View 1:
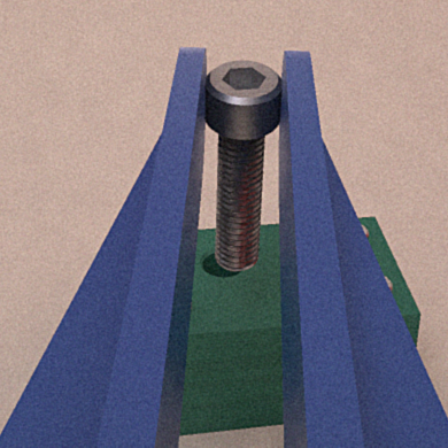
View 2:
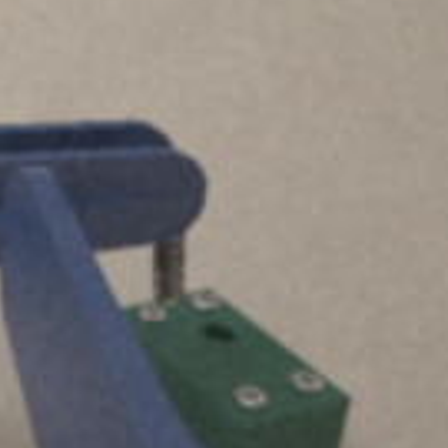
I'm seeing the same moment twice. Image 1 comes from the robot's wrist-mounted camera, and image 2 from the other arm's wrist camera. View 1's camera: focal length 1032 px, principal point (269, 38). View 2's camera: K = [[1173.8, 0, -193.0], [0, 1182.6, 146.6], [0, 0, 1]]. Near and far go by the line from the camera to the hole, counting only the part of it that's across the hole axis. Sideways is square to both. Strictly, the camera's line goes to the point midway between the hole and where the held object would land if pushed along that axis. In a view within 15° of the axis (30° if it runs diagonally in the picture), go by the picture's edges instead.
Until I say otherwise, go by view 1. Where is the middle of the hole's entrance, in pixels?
(223, 262)

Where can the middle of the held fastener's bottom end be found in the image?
(236, 256)

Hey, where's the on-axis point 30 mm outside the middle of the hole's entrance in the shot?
(228, 84)

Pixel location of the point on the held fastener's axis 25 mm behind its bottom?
(243, 102)

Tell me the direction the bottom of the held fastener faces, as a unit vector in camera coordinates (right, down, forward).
[-0.05, 0.85, 0.52]

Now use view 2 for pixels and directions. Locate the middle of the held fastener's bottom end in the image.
(167, 295)

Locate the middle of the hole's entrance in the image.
(219, 331)

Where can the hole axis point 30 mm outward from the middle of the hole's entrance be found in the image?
(242, 195)

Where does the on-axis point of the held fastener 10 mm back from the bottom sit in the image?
(169, 250)

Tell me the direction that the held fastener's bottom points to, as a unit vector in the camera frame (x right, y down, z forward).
[0.11, 0.89, 0.44]

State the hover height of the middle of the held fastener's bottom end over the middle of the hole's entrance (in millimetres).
11.2 mm

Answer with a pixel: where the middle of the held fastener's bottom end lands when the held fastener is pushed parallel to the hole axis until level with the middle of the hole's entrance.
(160, 344)

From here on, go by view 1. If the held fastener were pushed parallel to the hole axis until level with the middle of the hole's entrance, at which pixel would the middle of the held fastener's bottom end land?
(234, 322)

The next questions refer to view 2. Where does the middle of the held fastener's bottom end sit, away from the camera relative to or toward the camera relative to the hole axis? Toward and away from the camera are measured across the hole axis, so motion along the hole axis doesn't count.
toward

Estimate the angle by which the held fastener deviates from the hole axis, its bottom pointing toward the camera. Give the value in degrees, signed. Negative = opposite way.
-4

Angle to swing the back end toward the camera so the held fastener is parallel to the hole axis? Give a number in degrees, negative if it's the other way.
-4

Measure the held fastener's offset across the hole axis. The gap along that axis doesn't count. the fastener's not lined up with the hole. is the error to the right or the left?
to the left

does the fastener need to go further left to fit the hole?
no

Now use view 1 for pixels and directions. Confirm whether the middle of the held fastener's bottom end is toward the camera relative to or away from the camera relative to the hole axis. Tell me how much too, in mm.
toward, 13.5 mm

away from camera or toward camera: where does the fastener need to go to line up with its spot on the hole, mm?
away from camera, 13.5 mm
